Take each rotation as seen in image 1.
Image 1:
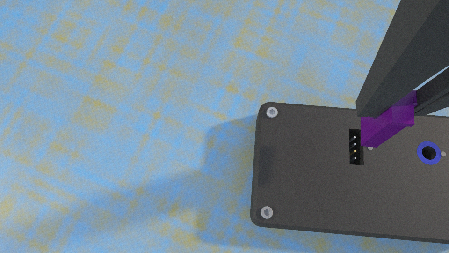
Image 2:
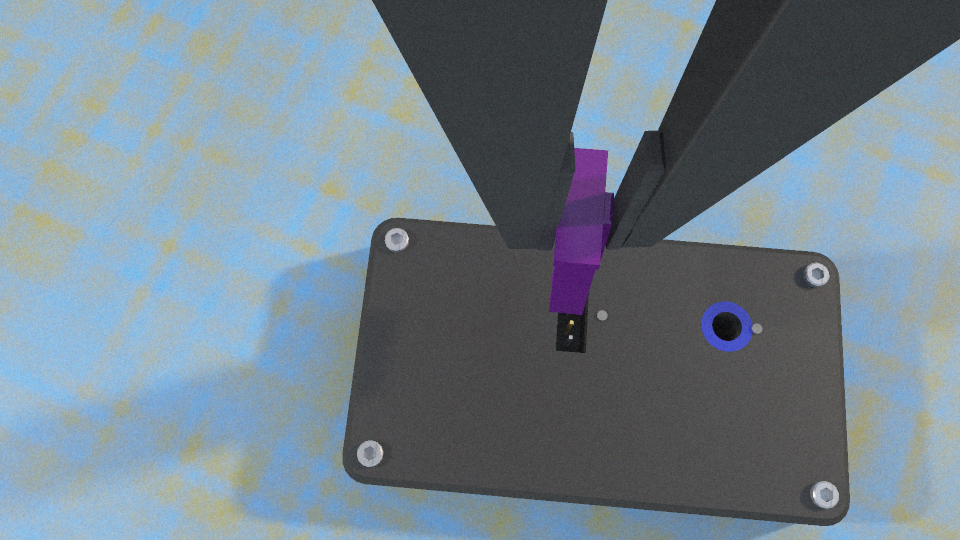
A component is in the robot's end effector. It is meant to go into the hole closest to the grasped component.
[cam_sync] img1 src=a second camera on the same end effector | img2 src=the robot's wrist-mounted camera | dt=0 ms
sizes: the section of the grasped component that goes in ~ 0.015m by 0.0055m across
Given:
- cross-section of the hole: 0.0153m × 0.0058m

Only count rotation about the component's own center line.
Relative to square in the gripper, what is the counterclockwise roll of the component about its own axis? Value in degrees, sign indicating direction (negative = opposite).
-7

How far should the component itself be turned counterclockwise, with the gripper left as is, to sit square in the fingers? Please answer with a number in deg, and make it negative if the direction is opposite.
7
